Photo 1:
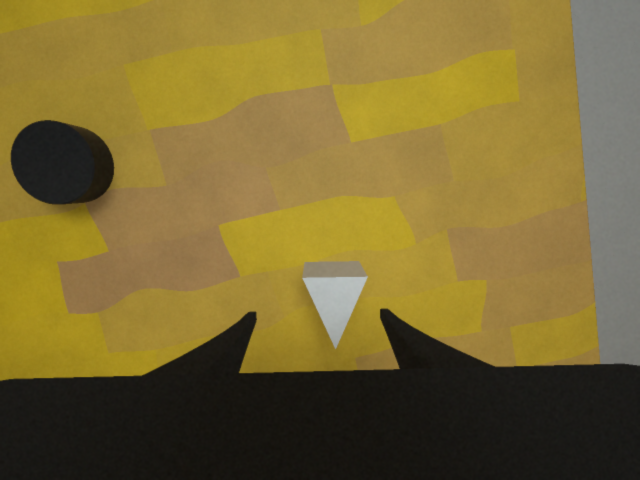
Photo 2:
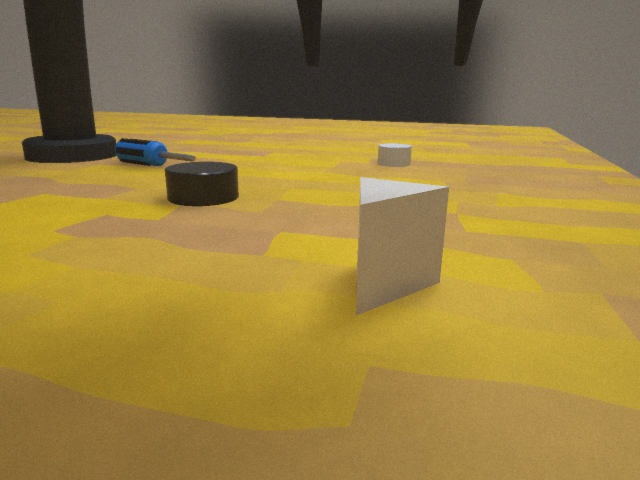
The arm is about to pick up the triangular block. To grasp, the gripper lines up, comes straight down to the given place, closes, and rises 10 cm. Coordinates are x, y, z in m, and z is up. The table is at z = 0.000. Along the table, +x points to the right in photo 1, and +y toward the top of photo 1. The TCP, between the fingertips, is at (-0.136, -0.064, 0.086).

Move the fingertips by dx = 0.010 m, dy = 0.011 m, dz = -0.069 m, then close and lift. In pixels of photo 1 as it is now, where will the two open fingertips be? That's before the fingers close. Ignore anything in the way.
(290, 259) and (376, 257)

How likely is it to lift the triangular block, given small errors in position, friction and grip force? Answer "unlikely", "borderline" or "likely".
borderline
